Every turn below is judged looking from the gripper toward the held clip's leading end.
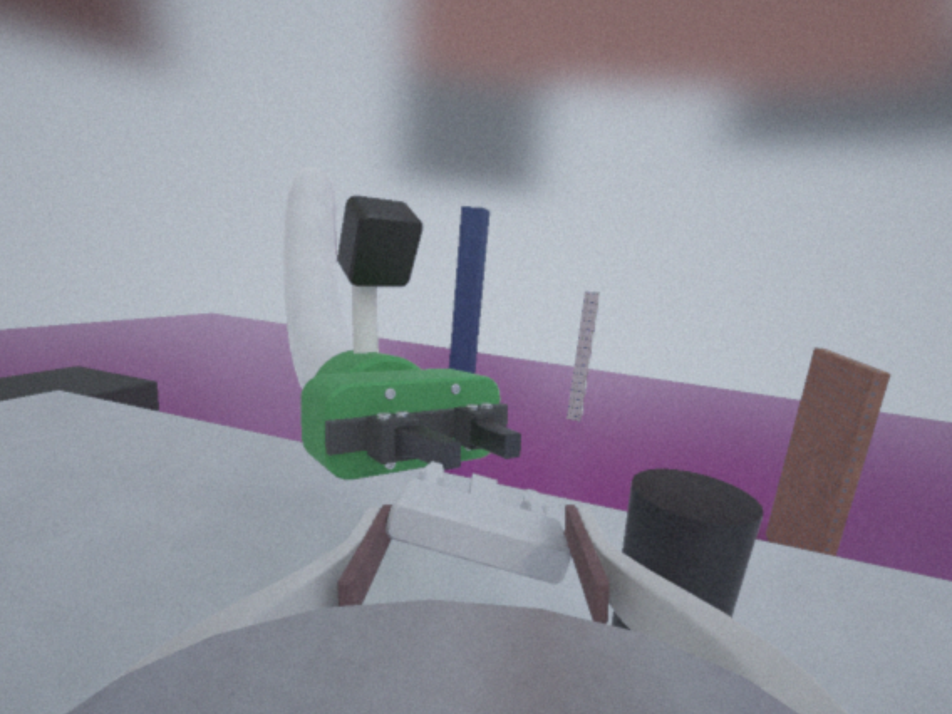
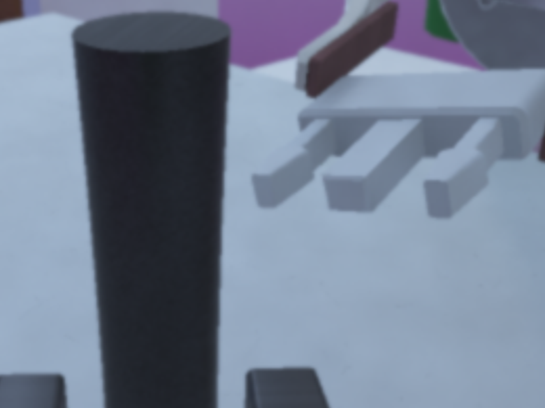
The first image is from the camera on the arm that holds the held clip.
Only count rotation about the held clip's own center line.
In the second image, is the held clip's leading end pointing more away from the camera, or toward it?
Toward
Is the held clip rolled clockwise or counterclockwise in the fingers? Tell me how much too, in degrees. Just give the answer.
16.5° clockwise
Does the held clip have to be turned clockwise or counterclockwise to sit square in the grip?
Counterclockwise
